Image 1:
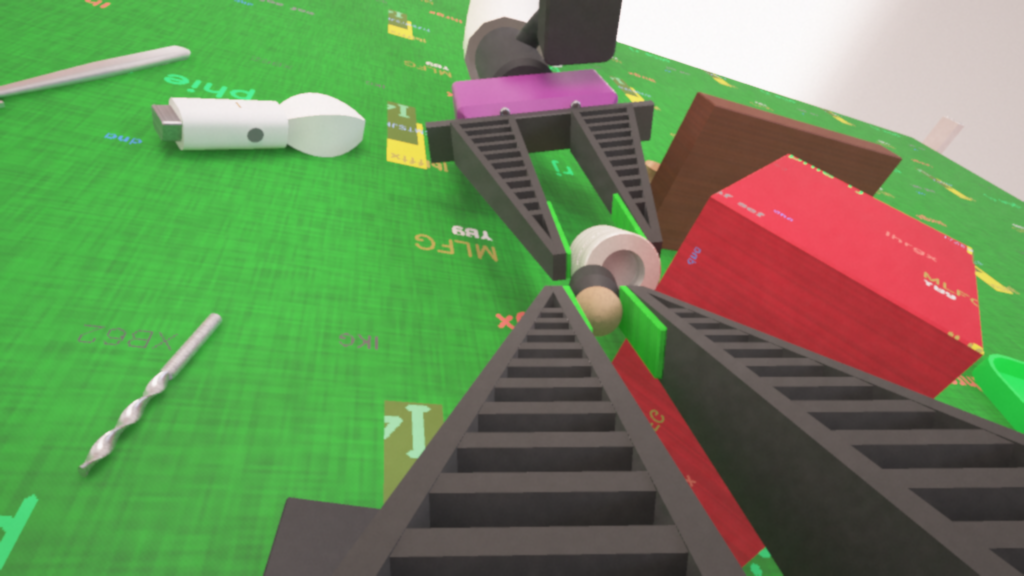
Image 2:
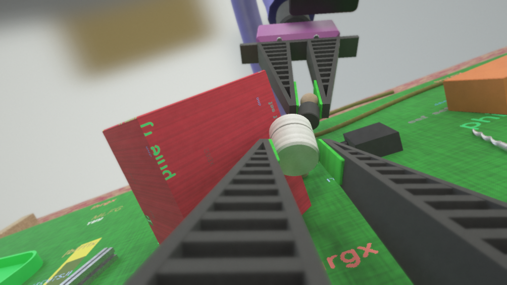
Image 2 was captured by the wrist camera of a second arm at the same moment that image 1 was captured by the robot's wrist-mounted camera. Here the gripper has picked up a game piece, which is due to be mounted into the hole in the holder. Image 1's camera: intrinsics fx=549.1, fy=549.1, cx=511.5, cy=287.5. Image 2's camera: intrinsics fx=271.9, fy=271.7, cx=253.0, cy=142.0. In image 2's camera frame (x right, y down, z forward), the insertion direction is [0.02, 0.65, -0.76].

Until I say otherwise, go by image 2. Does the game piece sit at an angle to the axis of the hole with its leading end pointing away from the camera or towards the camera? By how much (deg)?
5° towards

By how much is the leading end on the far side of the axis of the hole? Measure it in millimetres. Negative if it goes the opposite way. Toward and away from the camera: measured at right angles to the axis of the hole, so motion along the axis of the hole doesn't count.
4.7

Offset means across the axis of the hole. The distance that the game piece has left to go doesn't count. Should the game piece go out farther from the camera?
No
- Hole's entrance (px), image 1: (622, 272)
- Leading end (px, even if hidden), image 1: (592, 287)
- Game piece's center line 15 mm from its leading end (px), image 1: (595, 301)
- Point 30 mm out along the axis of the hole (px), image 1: (661, 293)
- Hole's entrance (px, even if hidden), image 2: (290, 130)
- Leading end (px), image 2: (307, 122)
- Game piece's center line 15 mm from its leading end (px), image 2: (308, 108)
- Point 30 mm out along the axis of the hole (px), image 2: (284, 102)
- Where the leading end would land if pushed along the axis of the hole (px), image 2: (310, 132)
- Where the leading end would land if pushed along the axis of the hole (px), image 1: (583, 280)
